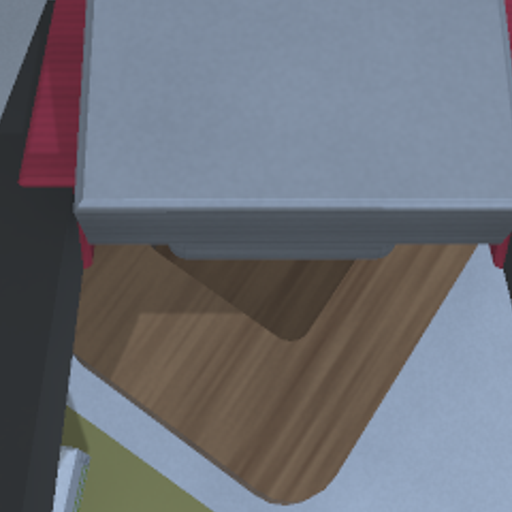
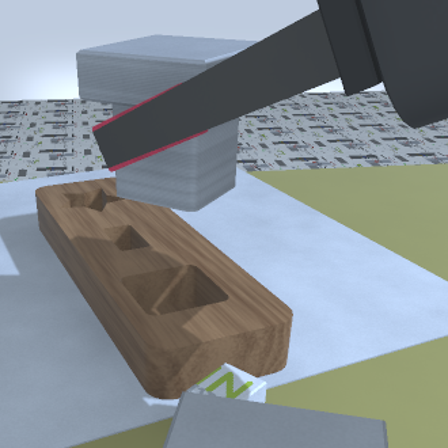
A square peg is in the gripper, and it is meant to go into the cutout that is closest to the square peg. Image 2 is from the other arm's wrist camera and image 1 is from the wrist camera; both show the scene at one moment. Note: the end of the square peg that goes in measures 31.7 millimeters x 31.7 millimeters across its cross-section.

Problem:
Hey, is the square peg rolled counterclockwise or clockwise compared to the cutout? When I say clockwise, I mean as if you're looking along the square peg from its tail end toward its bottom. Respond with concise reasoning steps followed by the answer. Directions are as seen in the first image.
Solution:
Across its bottom, its midline runs from (169, 150) to (390, 149)
Matched to the cutout, that would run from (190, 91) to (373, 211)
So it's rolled about 35° counterclockwise
Final answer: counterclockwise

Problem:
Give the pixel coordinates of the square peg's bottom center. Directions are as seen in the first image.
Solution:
(279, 150)

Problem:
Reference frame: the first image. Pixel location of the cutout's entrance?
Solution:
(269, 216)

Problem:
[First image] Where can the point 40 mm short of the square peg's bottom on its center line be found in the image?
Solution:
(292, 29)

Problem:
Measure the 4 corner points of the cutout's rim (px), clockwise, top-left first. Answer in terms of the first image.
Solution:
(245, 94), (399, 193), (296, 350), (138, 238)

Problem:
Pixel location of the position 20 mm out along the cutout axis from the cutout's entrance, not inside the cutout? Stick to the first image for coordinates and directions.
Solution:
(274, 182)

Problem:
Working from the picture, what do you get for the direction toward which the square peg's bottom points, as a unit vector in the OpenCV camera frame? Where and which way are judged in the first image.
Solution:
[0.01, 0.42, 0.91]

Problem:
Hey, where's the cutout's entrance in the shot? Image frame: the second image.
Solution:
(173, 288)

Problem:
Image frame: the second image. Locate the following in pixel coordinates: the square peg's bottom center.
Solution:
(176, 190)

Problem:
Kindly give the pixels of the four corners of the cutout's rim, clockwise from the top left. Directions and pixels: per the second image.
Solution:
(117, 277), (193, 263), (232, 299), (149, 317)

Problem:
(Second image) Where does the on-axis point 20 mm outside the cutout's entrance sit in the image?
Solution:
(173, 239)

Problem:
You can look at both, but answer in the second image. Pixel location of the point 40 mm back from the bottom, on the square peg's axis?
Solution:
(177, 67)

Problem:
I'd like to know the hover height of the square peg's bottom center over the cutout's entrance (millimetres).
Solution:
38.8 mm

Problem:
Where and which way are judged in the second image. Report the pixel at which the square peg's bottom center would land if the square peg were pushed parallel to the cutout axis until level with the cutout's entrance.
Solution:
(175, 289)

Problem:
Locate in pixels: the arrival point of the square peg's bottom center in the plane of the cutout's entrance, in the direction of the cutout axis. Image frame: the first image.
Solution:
(270, 222)
